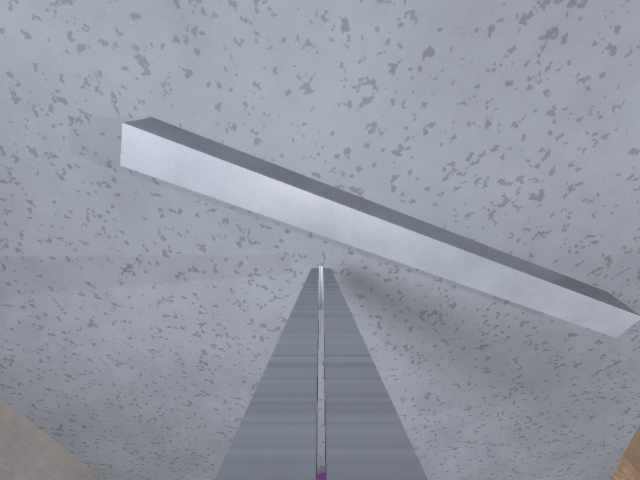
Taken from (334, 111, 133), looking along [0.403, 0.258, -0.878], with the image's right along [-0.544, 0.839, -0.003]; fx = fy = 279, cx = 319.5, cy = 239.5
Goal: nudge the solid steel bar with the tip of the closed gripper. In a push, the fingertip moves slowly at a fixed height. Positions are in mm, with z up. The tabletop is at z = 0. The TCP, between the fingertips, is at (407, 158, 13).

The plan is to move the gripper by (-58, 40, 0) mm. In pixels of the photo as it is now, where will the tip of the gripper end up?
(456, 230)

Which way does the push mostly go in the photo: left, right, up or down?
right

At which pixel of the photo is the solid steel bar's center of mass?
(412, 241)

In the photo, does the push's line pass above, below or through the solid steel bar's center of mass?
Through it

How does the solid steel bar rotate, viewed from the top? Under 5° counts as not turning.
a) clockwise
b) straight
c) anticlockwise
b
